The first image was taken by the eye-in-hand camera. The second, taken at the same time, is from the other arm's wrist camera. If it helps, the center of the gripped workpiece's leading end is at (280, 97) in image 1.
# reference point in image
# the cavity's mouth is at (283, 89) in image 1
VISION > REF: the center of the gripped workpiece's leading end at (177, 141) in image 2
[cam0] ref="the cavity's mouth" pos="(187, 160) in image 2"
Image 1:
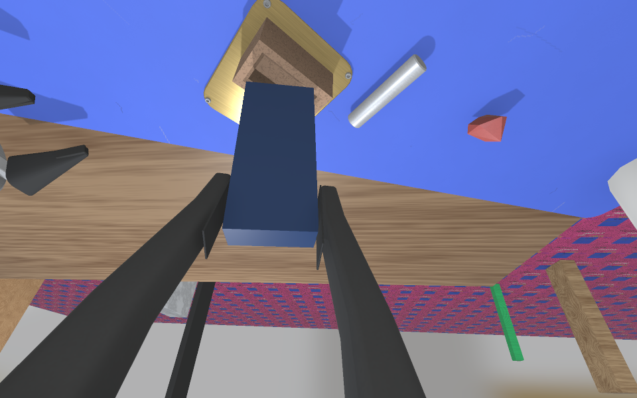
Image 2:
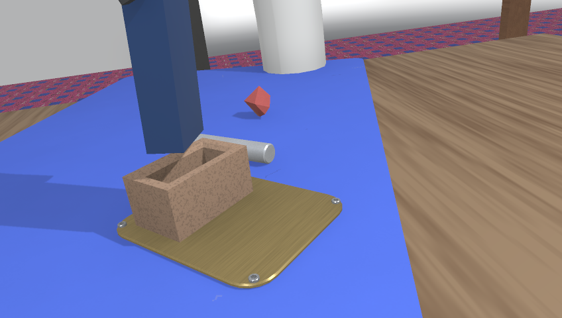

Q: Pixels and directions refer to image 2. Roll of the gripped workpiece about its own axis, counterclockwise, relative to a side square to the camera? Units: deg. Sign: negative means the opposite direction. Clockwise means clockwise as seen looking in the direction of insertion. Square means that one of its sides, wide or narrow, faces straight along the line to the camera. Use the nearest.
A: -18
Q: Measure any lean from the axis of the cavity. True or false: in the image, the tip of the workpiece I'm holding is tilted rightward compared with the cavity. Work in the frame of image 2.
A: False
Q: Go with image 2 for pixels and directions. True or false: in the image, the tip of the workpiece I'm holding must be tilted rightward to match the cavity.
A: True
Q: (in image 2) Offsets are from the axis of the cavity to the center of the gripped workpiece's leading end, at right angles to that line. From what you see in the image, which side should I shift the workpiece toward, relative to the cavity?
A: The right
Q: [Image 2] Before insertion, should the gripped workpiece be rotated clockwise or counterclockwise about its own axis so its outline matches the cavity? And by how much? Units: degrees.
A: 33° clockwise
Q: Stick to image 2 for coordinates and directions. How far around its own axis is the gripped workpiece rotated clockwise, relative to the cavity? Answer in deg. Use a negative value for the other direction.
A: -33
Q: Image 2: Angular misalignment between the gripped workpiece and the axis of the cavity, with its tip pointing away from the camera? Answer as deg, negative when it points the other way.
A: -3
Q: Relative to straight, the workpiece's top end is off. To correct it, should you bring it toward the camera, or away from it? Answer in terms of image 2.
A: toward
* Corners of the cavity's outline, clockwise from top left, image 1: (263, 57), (317, 98), (299, 116), (247, 80)
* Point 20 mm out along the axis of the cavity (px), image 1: (279, 111)
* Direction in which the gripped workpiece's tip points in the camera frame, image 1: [-0.02, -0.86, 0.52]
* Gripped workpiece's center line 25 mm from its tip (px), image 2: (169, 86)
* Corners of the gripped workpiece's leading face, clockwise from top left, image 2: (146, 154), (172, 131), (203, 129), (184, 152)
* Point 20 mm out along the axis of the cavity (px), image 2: (178, 119)
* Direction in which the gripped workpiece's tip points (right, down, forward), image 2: [0.05, 0.94, 0.33]
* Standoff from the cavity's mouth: 1.03 cm
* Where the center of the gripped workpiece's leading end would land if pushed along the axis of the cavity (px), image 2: (182, 161)
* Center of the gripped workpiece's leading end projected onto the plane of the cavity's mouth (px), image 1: (282, 86)
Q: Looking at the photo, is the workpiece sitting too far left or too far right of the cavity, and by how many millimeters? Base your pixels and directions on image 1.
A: Too far left, 1.0 mm
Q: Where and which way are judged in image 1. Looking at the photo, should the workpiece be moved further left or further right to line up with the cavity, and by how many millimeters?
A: Further right, 1.0 mm
